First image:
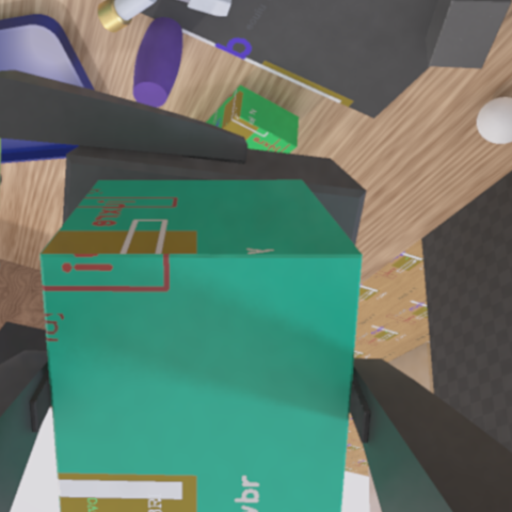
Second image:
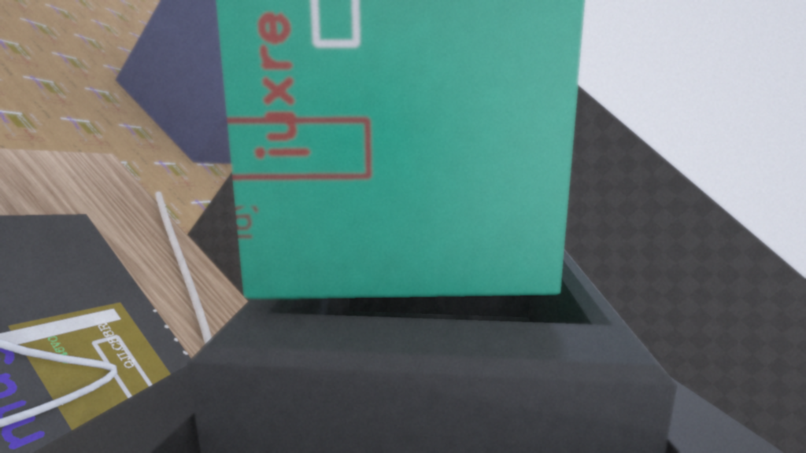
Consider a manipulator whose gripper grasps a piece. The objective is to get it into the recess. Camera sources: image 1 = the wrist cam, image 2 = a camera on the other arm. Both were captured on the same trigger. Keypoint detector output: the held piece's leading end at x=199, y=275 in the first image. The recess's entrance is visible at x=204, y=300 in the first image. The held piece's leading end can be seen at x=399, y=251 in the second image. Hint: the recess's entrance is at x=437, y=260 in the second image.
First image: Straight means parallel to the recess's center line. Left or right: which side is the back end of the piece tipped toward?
Right
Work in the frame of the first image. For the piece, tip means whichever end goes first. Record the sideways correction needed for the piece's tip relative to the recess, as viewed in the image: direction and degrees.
Right, 1.6°
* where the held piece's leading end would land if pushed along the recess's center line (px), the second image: x=400, y=263
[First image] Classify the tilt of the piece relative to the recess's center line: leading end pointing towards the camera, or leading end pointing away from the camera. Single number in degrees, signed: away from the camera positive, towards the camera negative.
-0.2
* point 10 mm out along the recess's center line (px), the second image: x=437, y=221
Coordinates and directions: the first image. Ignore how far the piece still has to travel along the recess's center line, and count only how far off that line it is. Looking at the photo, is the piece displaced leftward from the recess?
Yes
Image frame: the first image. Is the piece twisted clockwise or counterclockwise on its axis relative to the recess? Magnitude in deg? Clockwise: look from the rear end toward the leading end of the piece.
counterclockwise, 6.9°
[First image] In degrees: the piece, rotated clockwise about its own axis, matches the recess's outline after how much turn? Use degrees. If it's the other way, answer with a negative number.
6.9
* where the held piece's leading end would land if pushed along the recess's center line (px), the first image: x=199, y=271
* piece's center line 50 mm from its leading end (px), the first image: x=199, y=357
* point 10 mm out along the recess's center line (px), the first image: x=203, y=314
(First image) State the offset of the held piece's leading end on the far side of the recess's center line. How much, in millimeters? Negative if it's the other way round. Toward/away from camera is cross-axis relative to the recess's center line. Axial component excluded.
-9.1
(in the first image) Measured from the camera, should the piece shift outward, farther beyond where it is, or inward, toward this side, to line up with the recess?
Outward
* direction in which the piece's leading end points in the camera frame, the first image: [0.04, -0.28, 0.96]
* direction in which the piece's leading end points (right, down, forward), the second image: [0.00, 0.97, 0.24]
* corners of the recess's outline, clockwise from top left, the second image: x=346, y=227, x=534, y=231, x=597, y=319, x=281, y=308
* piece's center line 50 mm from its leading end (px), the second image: x=398, y=28
